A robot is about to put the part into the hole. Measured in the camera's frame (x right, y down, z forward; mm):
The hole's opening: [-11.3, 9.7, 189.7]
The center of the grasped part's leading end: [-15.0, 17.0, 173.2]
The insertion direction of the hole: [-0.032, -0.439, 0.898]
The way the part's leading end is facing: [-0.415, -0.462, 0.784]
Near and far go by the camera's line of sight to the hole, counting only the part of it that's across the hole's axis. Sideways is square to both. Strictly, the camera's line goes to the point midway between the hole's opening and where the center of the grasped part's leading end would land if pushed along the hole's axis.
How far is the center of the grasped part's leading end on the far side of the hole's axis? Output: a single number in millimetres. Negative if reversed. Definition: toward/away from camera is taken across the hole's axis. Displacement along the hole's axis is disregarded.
-0.3

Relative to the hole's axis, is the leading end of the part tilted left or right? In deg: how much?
22.9° left

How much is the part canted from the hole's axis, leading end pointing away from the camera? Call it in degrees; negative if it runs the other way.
-2.3

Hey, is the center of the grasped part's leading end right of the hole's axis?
No
